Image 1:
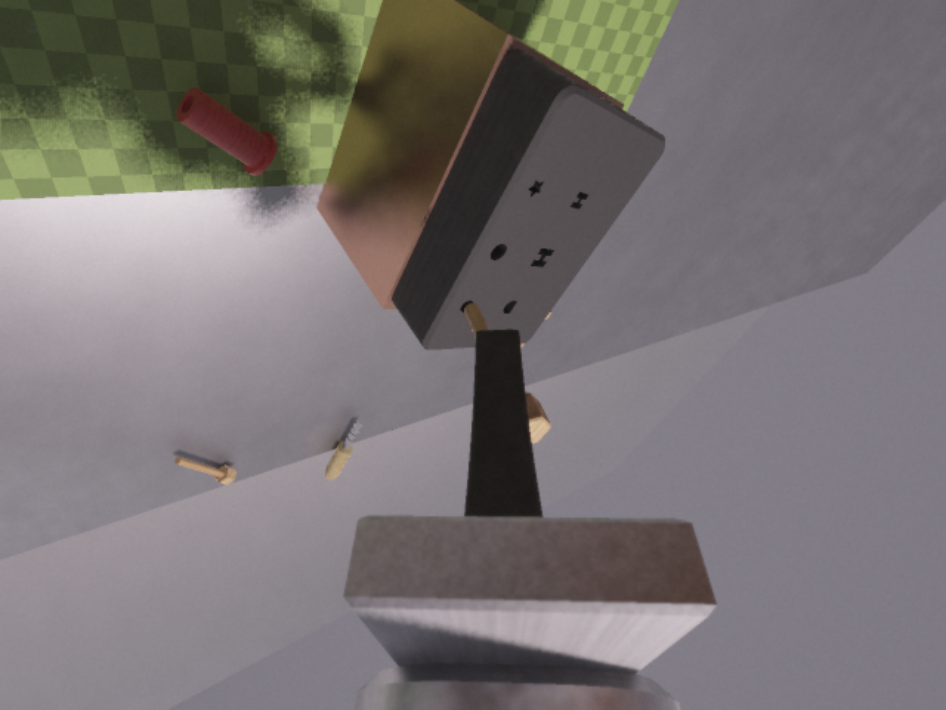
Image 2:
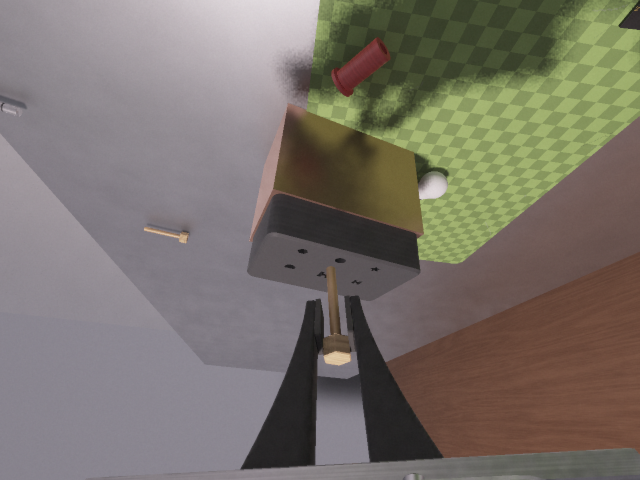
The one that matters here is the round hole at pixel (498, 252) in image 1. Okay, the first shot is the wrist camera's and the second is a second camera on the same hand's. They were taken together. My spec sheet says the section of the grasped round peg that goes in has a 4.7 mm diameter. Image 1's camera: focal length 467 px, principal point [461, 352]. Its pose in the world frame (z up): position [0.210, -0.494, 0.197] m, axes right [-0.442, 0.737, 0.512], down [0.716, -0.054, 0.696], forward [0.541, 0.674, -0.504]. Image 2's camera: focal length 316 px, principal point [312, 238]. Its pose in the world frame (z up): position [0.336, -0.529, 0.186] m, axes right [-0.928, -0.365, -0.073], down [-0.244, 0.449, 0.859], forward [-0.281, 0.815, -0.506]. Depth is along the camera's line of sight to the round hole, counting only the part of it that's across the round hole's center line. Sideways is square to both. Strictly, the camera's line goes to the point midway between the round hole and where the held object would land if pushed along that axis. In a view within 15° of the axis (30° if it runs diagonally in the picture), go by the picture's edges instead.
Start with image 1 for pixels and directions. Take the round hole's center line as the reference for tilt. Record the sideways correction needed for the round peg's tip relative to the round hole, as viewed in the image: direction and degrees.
Left, 8.7°
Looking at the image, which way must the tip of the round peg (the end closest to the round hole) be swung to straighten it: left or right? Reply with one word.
left
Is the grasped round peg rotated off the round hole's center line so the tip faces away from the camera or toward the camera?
Away
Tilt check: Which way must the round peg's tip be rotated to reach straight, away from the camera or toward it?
The tip must be rotated 13.8° toward the camera.
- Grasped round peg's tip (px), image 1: [471, 309]
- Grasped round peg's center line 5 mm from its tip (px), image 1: [476, 319]
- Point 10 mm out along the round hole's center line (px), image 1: [515, 270]
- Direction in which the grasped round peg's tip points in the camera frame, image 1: [-0.28, -0.69, 0.66]
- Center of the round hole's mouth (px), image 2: [340, 260]
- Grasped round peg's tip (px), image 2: [330, 269]
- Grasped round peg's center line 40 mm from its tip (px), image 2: [336, 341]
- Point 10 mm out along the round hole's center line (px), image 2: [339, 276]
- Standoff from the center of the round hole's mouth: 14.8 mm
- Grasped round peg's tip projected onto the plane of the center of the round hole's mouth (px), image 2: [331, 244]
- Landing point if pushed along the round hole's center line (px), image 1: [447, 279]
